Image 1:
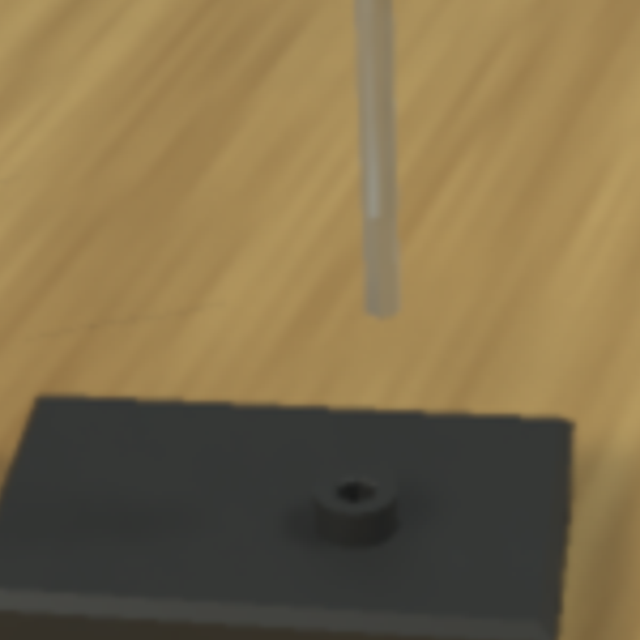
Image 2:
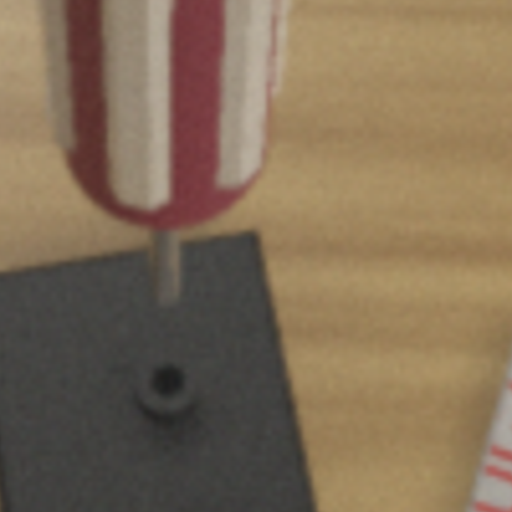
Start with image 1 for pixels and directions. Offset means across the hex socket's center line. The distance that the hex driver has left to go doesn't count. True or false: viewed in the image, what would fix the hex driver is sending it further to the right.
False
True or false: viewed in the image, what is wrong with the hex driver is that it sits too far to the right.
True
